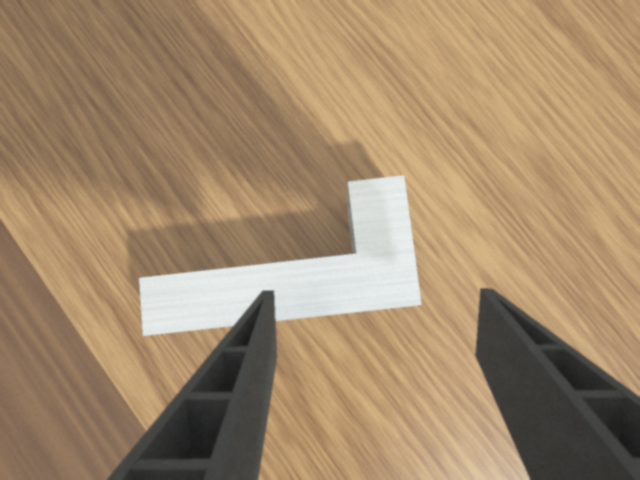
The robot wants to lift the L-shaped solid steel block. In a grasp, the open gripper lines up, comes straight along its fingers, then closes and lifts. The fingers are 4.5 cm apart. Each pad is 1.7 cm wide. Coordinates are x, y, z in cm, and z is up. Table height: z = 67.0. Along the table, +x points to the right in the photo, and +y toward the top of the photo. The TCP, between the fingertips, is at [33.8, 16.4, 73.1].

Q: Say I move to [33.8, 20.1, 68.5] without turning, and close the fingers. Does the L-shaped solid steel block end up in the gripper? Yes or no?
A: Yes

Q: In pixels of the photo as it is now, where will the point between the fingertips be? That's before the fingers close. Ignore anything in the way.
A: [363, 202]

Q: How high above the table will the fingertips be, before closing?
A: 1.5 cm
